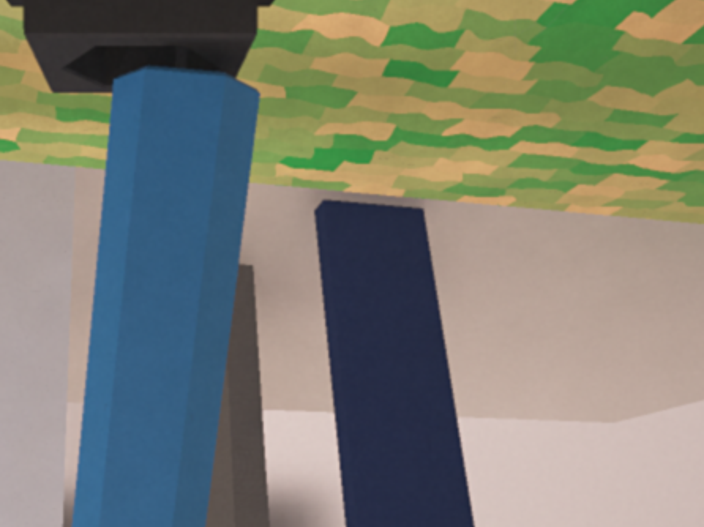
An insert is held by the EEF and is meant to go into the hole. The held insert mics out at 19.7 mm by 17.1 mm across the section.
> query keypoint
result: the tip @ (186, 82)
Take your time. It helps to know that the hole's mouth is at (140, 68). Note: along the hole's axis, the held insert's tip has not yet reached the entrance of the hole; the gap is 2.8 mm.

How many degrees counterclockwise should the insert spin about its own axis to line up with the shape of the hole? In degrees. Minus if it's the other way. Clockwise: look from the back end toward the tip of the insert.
-5
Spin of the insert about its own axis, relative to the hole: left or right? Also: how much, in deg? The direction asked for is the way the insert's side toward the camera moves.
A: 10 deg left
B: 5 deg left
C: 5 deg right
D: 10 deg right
B
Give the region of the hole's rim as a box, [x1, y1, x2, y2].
[67, 46, 213, 87]
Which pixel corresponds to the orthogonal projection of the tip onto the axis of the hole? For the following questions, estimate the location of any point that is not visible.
(140, 89)
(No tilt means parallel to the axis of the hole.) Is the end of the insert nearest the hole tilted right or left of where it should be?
right
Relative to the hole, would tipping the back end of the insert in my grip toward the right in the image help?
Yes
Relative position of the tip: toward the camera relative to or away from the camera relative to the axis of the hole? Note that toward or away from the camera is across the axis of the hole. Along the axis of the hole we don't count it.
Toward
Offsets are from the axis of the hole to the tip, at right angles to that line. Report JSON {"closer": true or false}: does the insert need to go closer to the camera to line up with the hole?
{"closer": false}
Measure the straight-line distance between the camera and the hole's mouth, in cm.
10.1 cm
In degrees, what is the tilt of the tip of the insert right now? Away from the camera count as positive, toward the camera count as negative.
-5°
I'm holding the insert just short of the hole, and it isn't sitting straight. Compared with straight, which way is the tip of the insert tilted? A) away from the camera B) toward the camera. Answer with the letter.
B
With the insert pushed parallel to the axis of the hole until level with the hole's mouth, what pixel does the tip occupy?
(187, 61)
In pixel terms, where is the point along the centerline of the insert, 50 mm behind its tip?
(147, 439)
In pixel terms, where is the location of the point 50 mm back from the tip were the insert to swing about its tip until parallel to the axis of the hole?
(185, 450)
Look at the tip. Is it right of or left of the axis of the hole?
Right
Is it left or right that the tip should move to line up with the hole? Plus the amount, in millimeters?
Left, 6.3 mm
